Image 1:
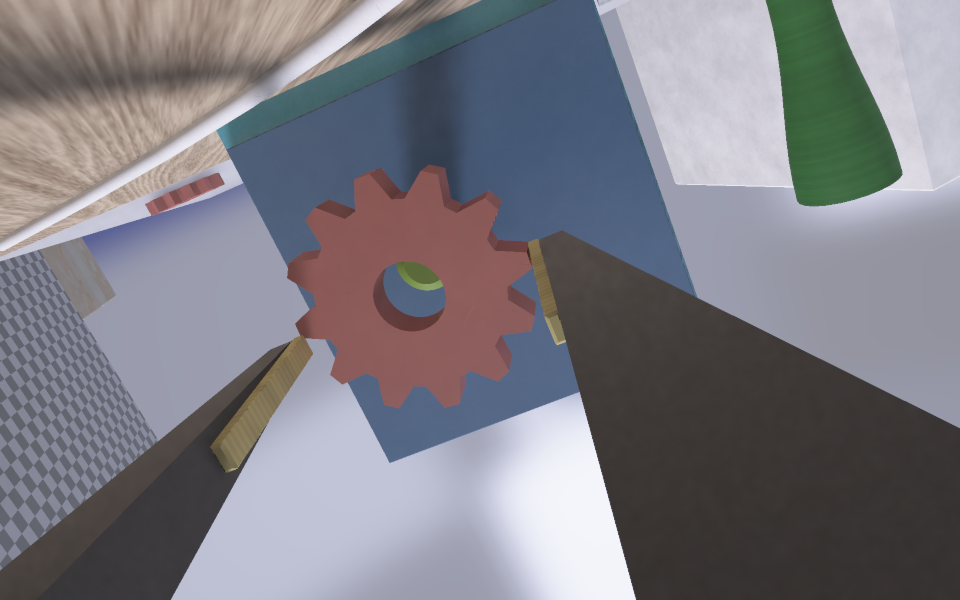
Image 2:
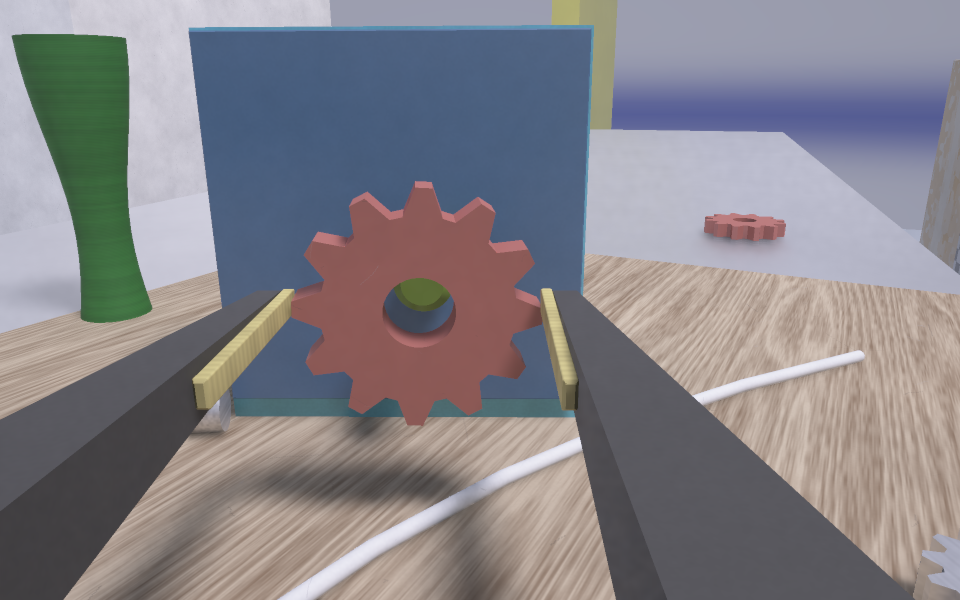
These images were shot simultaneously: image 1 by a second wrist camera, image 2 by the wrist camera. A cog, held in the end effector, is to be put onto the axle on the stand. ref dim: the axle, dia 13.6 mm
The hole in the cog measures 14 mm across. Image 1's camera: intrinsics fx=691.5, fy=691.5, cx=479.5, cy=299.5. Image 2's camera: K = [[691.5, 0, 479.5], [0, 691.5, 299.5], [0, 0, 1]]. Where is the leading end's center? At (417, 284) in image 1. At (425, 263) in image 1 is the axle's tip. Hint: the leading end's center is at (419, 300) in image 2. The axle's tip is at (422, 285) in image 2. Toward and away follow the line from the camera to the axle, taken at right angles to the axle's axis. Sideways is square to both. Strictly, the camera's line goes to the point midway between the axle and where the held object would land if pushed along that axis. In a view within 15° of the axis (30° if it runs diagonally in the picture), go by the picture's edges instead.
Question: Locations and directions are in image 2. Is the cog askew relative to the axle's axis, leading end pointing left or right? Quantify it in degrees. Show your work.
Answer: Leading end at (419, 300)
10 mm back along its center line: (419, 316)
If it were straight, that would be at (413, 316)
The difference has a component of 5.5 px right
At about 5.35 px/mm, that's 5.5 / 5.35 = 1.0 mm
Its rear end leans asin(1.0 / 10) = 6° that way, so its leading end points left
=> Left, 6°
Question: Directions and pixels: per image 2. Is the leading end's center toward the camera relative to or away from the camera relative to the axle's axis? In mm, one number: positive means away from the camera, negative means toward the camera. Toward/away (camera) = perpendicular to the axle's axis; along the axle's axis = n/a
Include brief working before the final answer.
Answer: Image 2: leading end at (419, 300), axle at (422, 285)
Image 1: leading end at (417, 284), axle at (425, 263)
Let g be the gap along the axis, d the offset away from image 2's camera, and s the offset to the right in image 2
s ≈ 0.4 mm
In image 2 it looks 3.1 mm out along the axis: 0.29 g + 0.96 d = 3.1
In image 1 it looks 4.5 mm out along the axis: 0.26 g - 0.88 d + 0.39 s = 4.5
Solving: g = 13.7 mm, d = -0.9 mm
=> -0.9
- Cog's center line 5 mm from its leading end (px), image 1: (412, 292)
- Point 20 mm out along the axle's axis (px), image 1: (416, 289)
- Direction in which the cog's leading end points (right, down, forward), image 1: [0.12, -0.32, 0.94]
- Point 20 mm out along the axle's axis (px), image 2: (412, 313)
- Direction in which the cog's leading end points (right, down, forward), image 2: [-0.09, -0.31, 0.95]
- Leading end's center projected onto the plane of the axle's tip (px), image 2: (425, 282)
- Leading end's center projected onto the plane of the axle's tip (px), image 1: (424, 267)
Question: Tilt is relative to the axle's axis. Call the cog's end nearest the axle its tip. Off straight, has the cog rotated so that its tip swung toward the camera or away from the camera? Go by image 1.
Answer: Toward the camera
